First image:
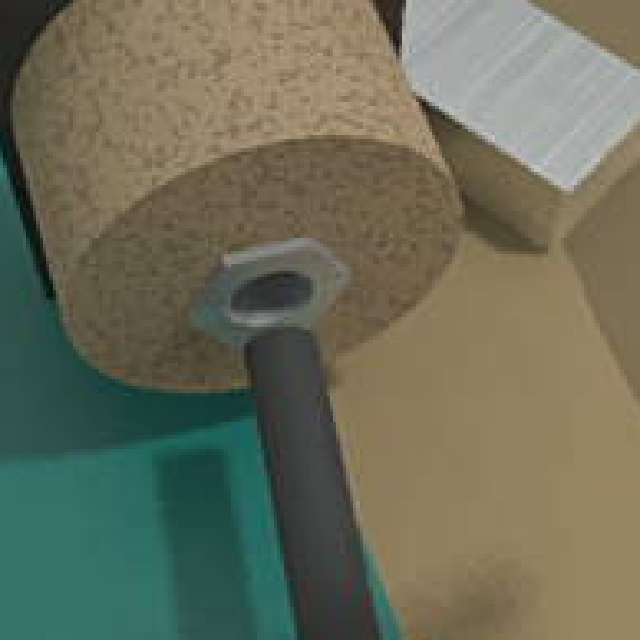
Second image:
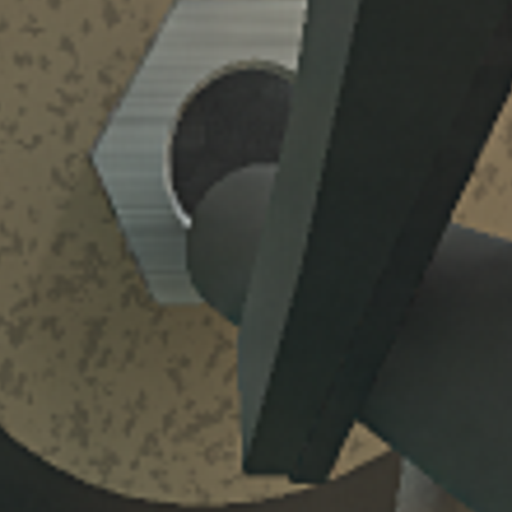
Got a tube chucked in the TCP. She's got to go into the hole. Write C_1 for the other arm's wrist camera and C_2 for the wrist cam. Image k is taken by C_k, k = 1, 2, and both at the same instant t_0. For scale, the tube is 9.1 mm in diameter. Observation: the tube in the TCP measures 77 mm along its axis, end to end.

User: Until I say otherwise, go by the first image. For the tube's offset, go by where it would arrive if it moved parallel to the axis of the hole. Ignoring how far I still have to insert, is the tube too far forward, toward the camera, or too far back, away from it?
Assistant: It's too far back.

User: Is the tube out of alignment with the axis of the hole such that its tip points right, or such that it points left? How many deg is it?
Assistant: Right, 7°

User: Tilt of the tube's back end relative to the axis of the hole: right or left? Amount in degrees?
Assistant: Left, 7°
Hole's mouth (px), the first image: (270, 298)
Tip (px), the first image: (280, 346)
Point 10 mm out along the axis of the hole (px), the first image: (295, 368)
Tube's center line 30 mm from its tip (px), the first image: (326, 577)
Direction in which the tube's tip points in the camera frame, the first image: [-0.21, -0.86, 0.46]
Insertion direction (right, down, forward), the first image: [-0.32, -0.83, 0.45]
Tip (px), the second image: (255, 243)
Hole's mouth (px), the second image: (245, 155)
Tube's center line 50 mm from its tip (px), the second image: (498, 373)
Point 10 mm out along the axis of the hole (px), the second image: (296, 163)
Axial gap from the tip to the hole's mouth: 3.8 mm
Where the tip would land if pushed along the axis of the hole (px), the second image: (237, 238)
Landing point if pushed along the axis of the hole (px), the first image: (271, 320)

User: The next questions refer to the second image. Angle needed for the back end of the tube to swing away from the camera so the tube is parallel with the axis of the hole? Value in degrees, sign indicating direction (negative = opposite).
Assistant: 7

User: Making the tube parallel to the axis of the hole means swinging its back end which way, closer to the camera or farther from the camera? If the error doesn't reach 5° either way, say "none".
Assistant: Farther
